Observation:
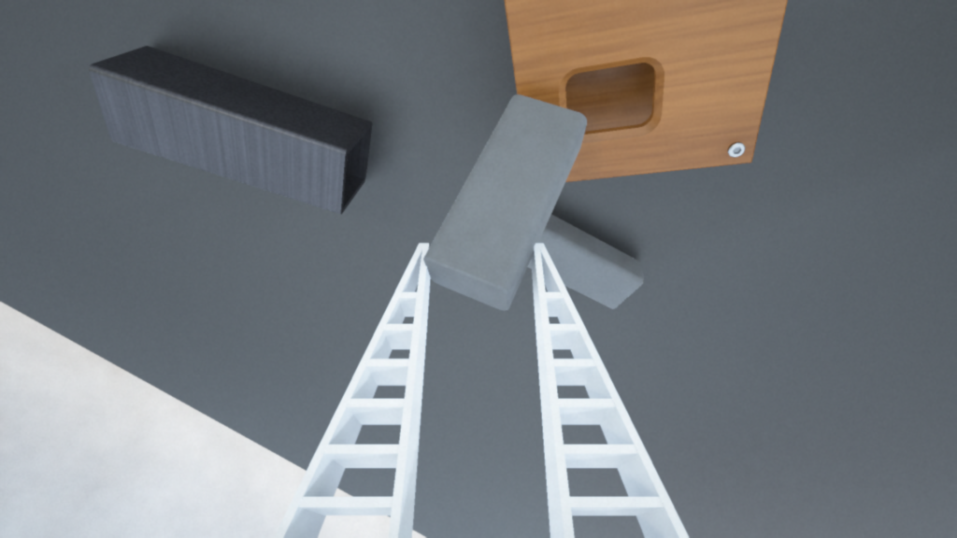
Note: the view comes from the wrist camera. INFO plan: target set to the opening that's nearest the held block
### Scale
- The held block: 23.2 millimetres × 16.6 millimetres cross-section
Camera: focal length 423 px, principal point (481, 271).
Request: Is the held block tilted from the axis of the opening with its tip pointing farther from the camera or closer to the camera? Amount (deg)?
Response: closer, 21°
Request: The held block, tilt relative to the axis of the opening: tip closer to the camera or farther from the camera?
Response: closer
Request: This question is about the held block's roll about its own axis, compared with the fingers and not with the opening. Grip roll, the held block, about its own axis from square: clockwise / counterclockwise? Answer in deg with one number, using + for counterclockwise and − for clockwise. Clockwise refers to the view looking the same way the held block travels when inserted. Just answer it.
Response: 3
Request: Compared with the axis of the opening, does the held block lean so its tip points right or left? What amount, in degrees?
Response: right, 23°
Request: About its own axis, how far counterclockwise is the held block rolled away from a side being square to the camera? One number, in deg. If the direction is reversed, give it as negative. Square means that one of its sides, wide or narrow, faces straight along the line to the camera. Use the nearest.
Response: 13
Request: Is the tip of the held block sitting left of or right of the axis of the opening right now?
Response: left
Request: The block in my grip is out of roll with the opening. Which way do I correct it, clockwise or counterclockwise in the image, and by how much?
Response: Counterclockwise, by 16°.
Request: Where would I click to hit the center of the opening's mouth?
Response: (610, 103)
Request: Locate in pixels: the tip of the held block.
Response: (547, 123)
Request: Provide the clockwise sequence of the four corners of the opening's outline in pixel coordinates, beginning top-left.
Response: (564, 77), (658, 62), (653, 128), (568, 139)
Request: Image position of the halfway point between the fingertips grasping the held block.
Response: (481, 251)
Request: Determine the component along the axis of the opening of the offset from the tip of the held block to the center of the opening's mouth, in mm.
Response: 6 mm
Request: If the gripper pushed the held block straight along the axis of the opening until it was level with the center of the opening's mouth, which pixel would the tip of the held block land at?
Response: (547, 116)
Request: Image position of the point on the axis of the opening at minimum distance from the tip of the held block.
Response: (612, 110)
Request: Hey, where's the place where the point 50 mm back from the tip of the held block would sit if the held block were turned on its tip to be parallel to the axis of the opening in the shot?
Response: (542, 213)
